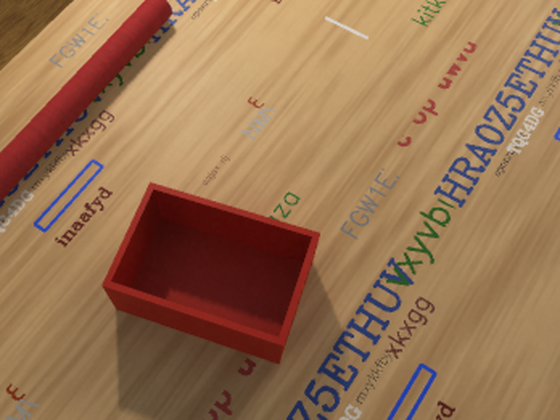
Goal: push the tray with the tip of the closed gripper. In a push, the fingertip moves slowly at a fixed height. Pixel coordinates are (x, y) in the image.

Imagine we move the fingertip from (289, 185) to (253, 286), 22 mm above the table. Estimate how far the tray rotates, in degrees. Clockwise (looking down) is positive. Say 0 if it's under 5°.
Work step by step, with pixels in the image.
In the image, it goes mostly down.
The center of mass is at (214, 275).
The push's line passes right of the center of mass.
Pushing down, right of the center of mass, turns it clockwise.
Answer: 34
